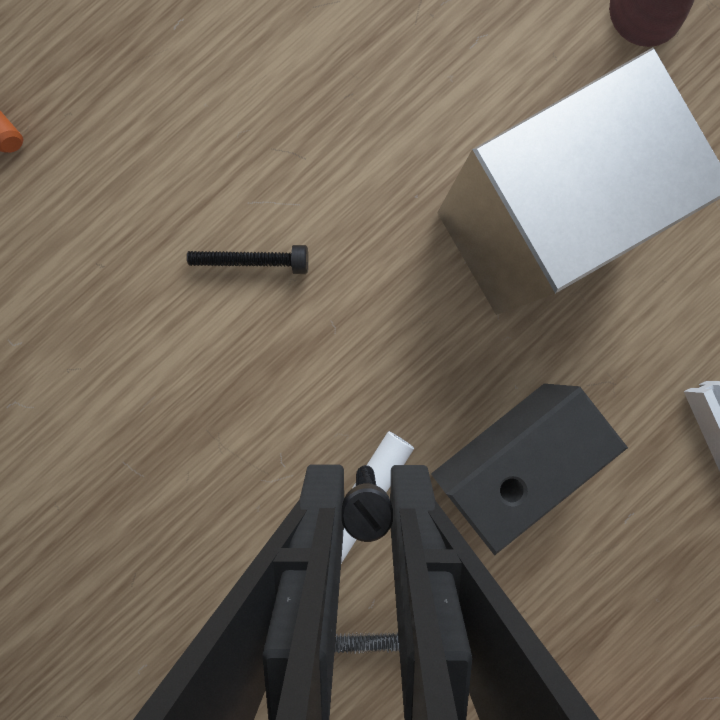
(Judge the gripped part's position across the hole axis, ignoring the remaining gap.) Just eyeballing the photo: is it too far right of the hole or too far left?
It's too far left.
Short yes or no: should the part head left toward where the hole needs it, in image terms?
No
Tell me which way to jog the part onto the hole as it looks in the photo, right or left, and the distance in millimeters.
Right, 34 millimeters
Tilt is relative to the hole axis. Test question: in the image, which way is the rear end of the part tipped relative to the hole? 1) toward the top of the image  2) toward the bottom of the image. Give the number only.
1
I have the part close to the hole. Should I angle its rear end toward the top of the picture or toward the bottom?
Bottom
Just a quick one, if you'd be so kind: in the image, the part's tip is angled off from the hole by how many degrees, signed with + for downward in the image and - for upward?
+2°
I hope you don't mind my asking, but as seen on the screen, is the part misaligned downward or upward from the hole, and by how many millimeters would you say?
Upward, 6 mm
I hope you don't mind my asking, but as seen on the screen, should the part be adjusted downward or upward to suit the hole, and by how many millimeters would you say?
Downward, 6 mm
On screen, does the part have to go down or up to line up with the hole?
Down
